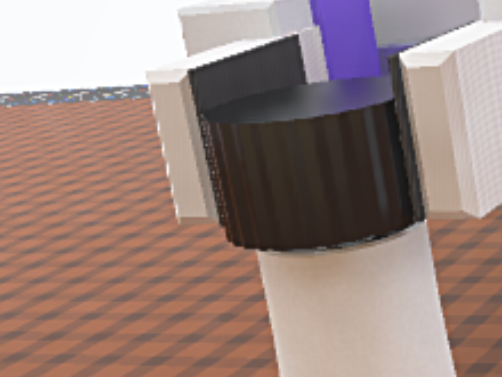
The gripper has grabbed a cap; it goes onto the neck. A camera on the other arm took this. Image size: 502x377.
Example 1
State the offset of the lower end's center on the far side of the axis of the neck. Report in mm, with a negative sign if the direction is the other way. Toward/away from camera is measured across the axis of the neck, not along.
-5.1
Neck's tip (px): (340, 226)
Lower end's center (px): (334, 217)
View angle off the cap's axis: 76°
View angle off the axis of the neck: 75°
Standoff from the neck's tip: 2.8 mm
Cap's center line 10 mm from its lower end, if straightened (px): (322, 149)
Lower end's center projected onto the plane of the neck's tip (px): (338, 236)
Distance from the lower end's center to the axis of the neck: 5.1 mm
